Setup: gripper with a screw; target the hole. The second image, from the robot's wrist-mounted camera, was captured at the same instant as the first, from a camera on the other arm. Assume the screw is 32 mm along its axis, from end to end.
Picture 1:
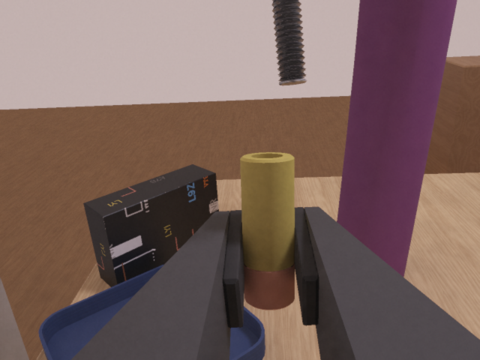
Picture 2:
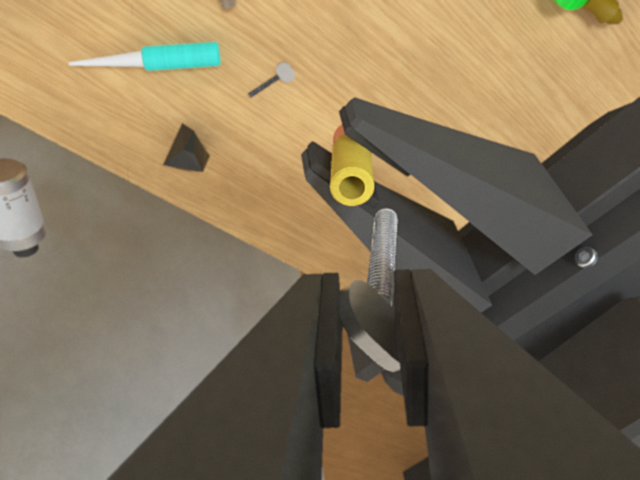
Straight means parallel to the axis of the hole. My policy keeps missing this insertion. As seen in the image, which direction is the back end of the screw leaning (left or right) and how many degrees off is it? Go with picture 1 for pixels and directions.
Left, 4 degrees
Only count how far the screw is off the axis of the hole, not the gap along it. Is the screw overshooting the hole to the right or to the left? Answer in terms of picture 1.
right
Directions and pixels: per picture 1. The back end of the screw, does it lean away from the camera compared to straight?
Yes
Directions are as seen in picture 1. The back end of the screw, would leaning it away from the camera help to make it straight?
No
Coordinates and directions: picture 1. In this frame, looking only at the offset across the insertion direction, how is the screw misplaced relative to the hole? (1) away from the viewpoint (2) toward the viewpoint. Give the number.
2
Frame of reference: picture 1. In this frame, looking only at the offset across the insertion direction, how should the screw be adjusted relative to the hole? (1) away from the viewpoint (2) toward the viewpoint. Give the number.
1
